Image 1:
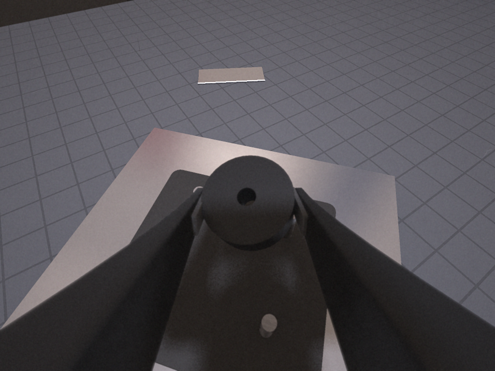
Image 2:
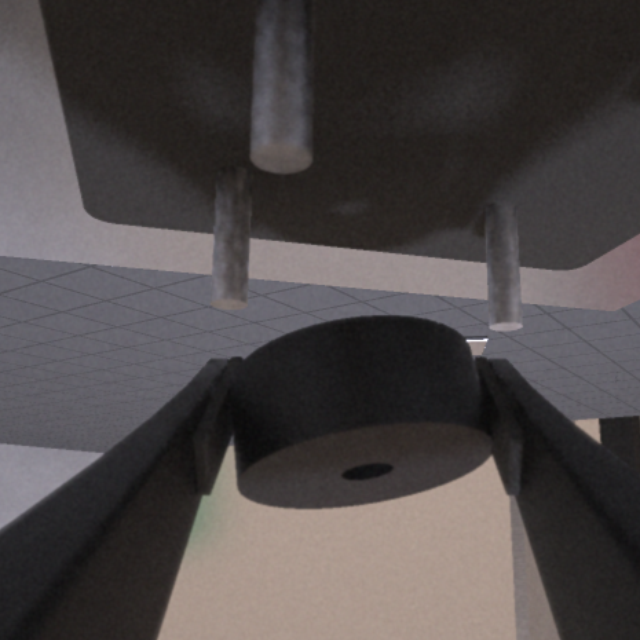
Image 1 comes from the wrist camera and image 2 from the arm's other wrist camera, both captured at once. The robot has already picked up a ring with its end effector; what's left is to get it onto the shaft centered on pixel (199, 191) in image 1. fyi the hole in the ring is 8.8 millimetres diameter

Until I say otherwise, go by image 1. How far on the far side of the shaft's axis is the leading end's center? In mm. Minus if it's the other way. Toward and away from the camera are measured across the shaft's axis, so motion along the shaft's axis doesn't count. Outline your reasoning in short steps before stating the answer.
Image 1: leading end at (252, 208), shaft at (199, 191)
Image 2: leading end at (351, 375), shaft at (506, 326)
Let g be the gap along the axis, d the offset away from image 1's camera, and s the offset to the right in image 1
s ≈ 27.6 mm
In image 1 it looks -16.1 mm out along the axis: 0.6 g + 0.79 d - 0.12 s = -16.1
In image 2 it looks 7.1 mm out along the axis: 0.97 g + 0.26 d - 0.01 s = 7.1
Solving: g = 15.0 mm, d = -27.6 mm
Answer: -27.6
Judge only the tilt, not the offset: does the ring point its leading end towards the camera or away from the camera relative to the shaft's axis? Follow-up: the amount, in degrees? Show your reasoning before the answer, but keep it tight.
If it were straight, the ring would be seen about 31° from end-on
It's seen about 20° from end-on
Its tail end leans 31 - 20 = 11° towards the camera, so its leading end points away from the camera
Answer: away, 11°
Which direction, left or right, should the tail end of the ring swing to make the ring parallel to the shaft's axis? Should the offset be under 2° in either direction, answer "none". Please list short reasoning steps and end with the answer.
Leading end at (252, 208)
10 mm back along its center line: (249, 202)
If it were straight, that would be at (252, 198)
The difference has a component of 4.0 px left
At about 2.08 px/mm, that's 4.0 / 2.08 = 1.9 mm
Its tail end leans asin(1.9 / 10) = 11° that way, so its leading end points right
Answer: right
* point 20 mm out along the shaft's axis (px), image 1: (193, 170)
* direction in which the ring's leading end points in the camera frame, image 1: [0.15, 0.39, 0.91]
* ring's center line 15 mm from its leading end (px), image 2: (364, 456)
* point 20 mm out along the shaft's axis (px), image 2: (510, 421)
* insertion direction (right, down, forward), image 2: [0.00, -0.97, 0.23]
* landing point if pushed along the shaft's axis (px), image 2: (351, 295)
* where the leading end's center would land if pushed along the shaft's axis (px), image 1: (251, 222)
